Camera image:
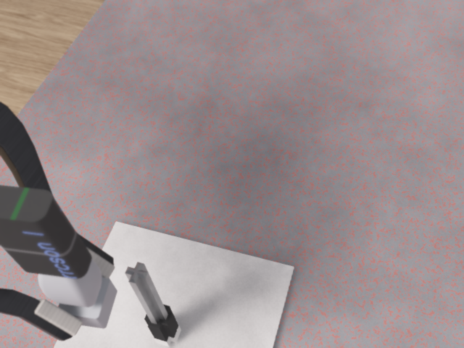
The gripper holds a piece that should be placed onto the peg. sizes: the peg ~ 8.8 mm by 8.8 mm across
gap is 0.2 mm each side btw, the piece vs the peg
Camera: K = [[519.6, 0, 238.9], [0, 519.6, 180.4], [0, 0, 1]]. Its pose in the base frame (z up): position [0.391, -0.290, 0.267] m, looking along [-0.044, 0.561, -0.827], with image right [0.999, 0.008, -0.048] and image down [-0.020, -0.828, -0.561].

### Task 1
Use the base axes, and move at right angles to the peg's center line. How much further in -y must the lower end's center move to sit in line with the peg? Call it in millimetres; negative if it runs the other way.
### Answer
-16.1
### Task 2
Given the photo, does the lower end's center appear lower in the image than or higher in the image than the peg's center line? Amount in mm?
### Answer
16.0 mm lower
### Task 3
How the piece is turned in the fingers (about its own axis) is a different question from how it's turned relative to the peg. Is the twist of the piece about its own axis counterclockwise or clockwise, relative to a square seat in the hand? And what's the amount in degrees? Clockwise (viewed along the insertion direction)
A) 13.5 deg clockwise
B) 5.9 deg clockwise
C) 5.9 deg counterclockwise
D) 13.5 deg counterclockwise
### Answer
D
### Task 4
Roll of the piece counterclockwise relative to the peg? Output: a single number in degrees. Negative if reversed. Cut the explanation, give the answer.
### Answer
7.9
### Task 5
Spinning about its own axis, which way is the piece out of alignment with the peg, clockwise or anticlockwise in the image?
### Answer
It's out anticlockwise.
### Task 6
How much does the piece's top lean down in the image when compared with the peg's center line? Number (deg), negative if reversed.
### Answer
-0.1
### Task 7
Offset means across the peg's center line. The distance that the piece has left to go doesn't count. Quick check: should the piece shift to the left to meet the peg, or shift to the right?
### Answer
It should shift to the right.
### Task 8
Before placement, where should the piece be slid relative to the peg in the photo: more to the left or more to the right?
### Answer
It should be slid more to the right.
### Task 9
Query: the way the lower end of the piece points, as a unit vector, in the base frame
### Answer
[0.01, 0.00, -1.00]
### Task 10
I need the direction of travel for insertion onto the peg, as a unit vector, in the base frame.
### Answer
[0.00, 0.00, -1.00]
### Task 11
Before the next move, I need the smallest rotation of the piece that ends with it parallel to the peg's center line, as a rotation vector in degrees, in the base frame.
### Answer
[0, 0, 0]
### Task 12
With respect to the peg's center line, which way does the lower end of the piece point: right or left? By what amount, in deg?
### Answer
0.5 deg right
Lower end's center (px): (92, 306)
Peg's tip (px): (135, 271)
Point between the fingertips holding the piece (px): (91, 300)
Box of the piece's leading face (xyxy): [66, 284, 118, 329]
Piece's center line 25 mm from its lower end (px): (70, 278)
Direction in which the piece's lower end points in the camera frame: [0.06, 0.56, 0.83]
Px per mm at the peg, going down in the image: 2.4
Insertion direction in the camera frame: [0.05, 0.56, 0.83]
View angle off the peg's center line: 27.8 deg
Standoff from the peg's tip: 5.2 mm
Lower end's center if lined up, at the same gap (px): (133, 265)
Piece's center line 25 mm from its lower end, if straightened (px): (71, 278)
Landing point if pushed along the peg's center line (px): (96, 311)
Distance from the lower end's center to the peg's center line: 20.7 mm
